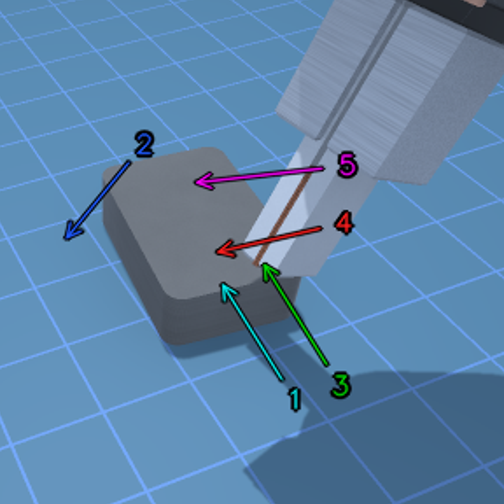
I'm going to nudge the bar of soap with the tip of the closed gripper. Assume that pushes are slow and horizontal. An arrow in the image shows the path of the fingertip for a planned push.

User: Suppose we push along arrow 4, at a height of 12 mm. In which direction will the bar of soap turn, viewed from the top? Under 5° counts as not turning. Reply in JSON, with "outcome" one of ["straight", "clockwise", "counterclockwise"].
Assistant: {"outcome": "clockwise"}
